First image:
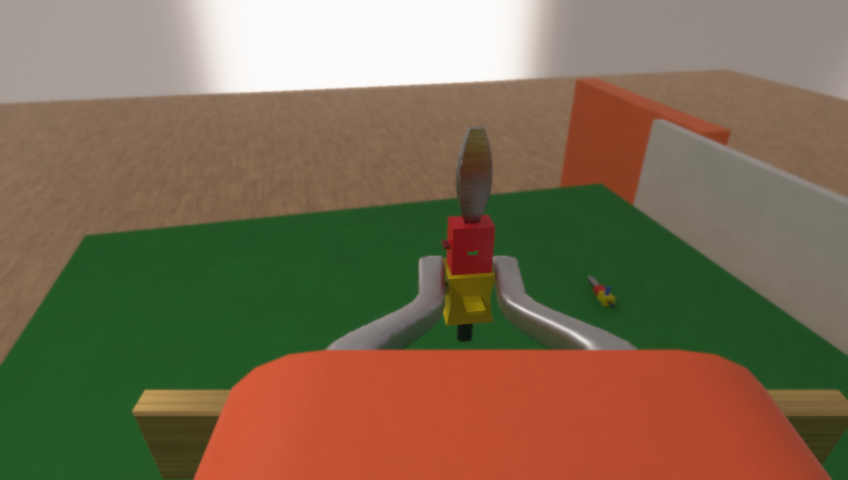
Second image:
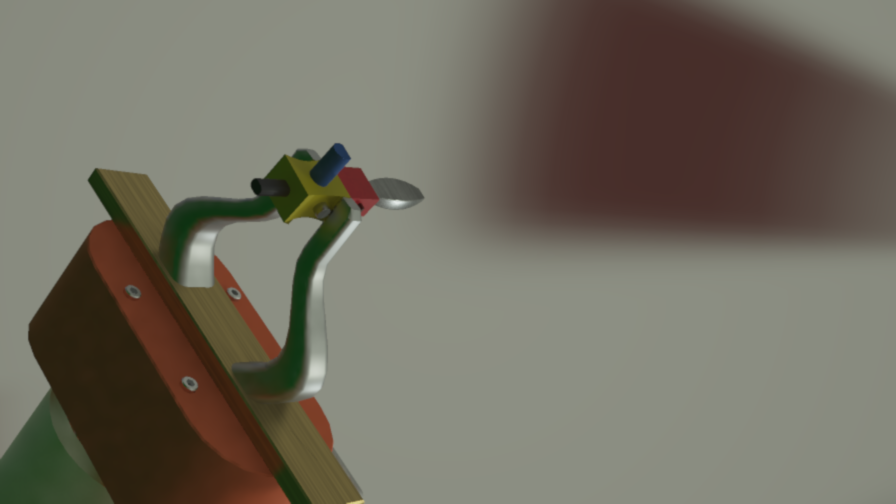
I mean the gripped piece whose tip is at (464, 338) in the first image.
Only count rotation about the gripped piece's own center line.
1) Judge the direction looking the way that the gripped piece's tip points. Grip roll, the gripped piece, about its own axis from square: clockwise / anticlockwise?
Anticlockwise

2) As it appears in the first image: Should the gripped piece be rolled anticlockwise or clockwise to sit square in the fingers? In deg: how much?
8 degrees clockwise

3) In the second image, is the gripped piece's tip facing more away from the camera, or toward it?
Toward
